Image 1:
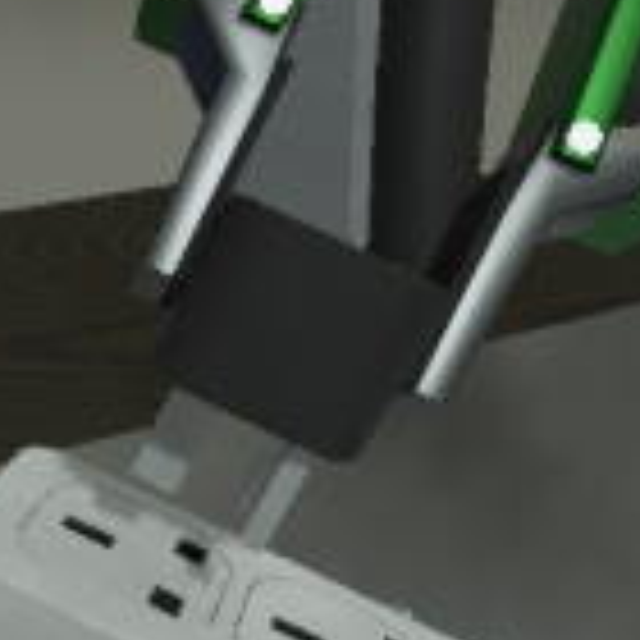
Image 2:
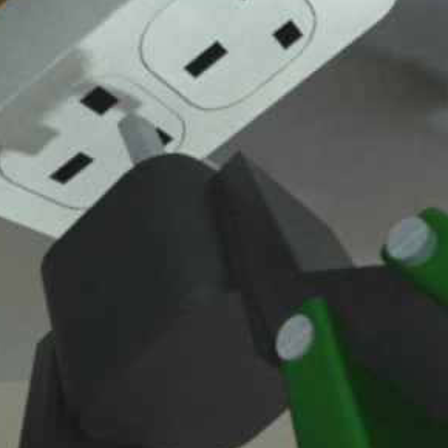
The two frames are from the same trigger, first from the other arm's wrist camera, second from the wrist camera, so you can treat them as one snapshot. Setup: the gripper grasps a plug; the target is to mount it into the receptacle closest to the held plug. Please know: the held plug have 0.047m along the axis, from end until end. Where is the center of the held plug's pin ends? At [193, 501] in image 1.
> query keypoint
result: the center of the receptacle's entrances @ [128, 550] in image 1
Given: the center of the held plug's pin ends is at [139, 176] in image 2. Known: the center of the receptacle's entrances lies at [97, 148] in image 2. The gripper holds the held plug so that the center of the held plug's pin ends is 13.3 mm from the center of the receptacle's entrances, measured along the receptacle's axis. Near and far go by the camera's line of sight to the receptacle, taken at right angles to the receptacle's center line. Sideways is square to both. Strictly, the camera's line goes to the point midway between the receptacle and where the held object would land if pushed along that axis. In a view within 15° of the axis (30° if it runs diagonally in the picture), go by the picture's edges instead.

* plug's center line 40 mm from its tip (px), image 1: [312, 281]
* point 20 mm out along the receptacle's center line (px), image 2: [127, 219]
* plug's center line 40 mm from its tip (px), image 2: [207, 342]
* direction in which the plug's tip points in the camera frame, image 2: [-0.35, -0.53, 0.78]
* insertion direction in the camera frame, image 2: [-0.41, -0.63, 0.65]
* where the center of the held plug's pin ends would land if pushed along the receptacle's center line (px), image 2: [118, 131]
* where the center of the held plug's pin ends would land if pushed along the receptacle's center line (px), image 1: [160, 566]
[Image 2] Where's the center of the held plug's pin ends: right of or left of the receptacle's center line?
right
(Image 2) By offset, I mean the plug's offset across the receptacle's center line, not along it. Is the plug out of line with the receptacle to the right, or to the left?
right
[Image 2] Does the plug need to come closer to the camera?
No.
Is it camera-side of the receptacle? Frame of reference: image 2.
Yes.
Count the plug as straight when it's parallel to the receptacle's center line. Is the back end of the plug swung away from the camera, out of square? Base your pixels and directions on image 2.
No
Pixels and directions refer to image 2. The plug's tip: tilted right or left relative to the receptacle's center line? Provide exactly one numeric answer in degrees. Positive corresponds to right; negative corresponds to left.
2
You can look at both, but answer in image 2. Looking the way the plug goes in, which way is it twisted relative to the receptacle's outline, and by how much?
Counterclockwise, 6°
